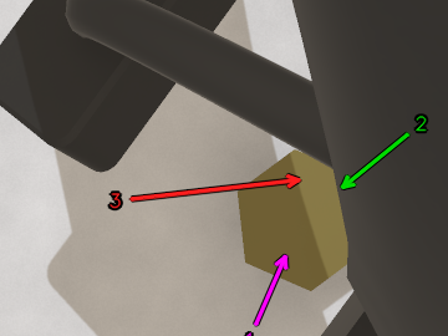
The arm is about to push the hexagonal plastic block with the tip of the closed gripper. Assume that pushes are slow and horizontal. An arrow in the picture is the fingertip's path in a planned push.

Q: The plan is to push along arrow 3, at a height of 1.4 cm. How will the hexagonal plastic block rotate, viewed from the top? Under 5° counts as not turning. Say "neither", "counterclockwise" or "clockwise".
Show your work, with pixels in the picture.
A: The push goes from (132, 199) to (298, 180).
In the picture, it goes mostly right.
The center of mass is at (302, 220).
The push's line passes above the center of mass.
Pushing right, above the center of mass, turns it clockwise.
Answer: clockwise
